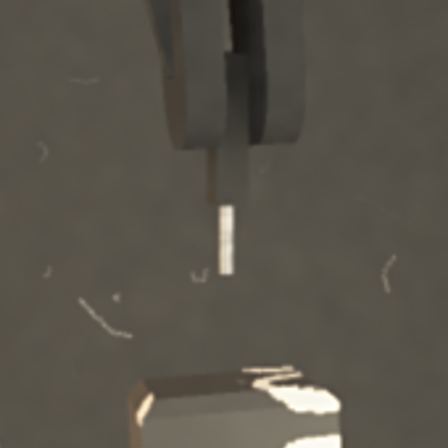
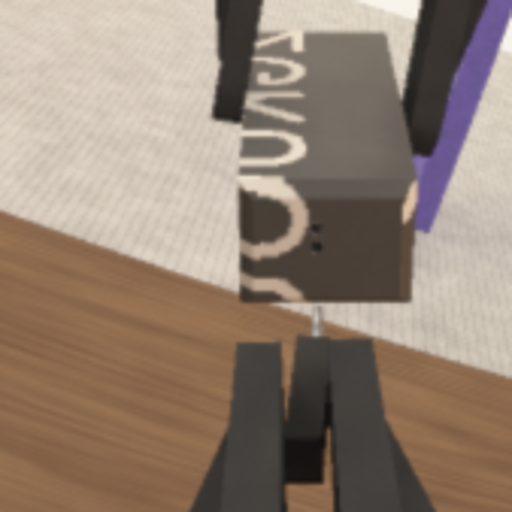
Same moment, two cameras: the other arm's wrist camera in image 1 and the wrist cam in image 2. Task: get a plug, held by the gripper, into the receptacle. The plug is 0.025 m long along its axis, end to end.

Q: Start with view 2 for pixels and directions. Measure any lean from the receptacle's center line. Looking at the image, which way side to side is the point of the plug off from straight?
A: Right
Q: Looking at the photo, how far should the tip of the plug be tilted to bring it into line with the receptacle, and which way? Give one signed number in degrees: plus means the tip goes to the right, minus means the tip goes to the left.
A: -4.3°
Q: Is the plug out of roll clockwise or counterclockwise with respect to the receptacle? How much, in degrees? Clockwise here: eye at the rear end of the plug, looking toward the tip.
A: 2.1° counterclockwise
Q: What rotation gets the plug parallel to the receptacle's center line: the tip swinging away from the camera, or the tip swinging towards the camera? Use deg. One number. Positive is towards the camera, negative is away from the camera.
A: -1.2
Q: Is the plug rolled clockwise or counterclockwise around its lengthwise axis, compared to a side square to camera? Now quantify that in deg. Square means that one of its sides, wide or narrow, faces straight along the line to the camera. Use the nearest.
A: 6.3° counterclockwise
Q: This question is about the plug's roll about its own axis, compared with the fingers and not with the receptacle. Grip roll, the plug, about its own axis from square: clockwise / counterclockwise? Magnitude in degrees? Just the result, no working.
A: 0.1° counterclockwise
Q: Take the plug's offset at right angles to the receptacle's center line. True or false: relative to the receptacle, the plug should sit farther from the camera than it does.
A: False
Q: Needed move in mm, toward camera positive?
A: 3.6 mm
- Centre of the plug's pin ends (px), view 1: (226,274)
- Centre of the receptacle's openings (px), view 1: (239,383)
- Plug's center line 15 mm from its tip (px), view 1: (227,139)
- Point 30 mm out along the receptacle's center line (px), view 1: (221,108)
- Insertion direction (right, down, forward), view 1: [0.06, 1.00, 0.06]
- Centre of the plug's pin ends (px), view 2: (318,318)
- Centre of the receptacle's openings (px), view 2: (316,238)
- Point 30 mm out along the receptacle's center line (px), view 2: (322,387)
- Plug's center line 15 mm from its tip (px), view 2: (310,400)
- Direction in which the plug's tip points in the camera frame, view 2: [0.10, -0.33, 0.94]
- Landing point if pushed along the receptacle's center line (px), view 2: (316,265)
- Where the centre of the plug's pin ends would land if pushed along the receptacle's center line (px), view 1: (233,378)
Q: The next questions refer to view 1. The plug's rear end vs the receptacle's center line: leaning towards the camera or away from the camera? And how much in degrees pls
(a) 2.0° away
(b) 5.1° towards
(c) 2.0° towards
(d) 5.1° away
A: a
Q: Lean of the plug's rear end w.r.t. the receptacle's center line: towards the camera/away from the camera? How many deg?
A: 2.0° away
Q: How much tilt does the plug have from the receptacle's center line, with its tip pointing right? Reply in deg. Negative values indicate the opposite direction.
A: -4.0
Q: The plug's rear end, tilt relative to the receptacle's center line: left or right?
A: Right
